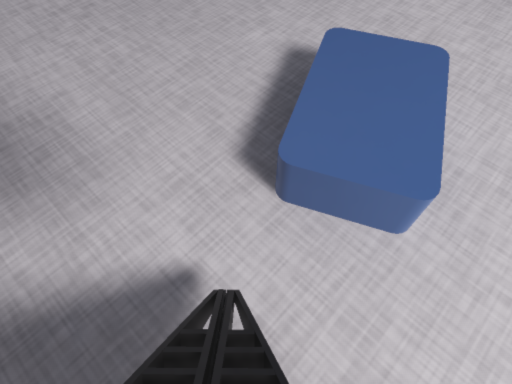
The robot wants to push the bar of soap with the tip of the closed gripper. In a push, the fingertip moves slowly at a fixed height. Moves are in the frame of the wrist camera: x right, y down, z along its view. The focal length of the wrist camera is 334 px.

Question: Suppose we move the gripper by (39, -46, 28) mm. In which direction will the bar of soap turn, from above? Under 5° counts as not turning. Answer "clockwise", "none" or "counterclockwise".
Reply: none

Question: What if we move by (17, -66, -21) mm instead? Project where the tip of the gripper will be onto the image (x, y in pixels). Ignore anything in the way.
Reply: (290, 51)

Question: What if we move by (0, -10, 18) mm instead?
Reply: (230, 253)

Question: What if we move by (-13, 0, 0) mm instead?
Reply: (184, 295)
